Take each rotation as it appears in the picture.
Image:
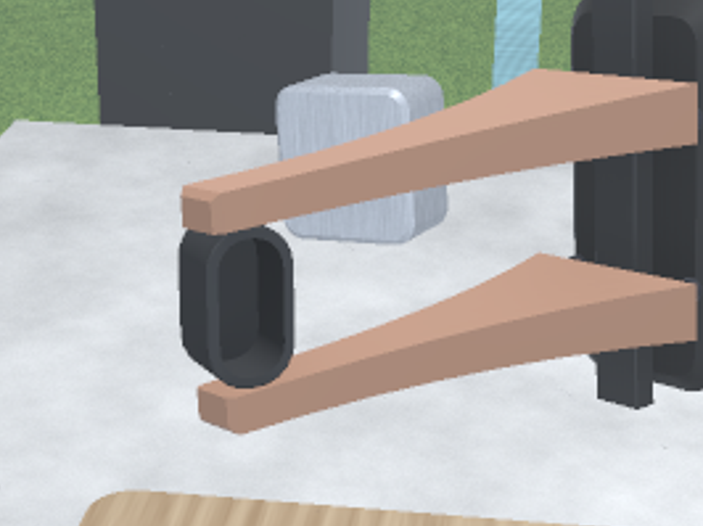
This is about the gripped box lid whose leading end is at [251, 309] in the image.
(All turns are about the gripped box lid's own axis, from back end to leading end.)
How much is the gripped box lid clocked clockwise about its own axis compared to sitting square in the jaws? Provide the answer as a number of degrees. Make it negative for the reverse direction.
3

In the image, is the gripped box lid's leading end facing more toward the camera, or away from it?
Toward
